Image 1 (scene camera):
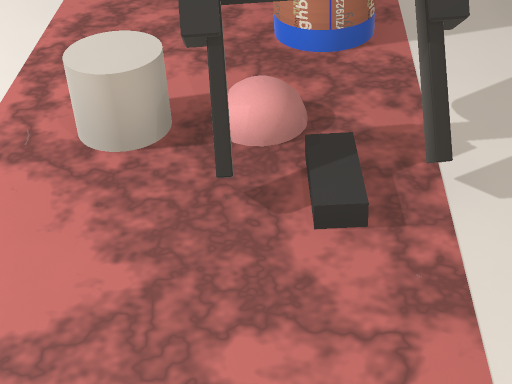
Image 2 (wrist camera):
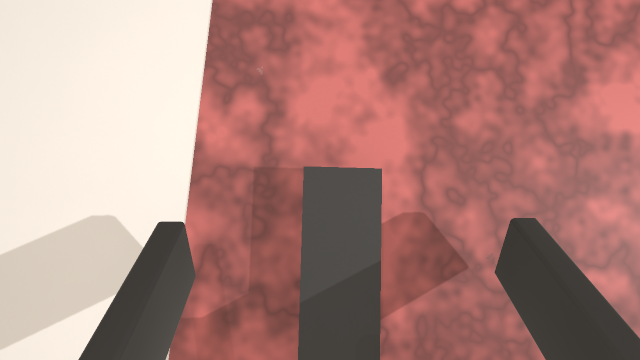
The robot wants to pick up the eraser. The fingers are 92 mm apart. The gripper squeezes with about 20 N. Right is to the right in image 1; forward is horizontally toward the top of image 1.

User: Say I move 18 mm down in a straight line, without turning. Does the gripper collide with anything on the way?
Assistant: Yes.
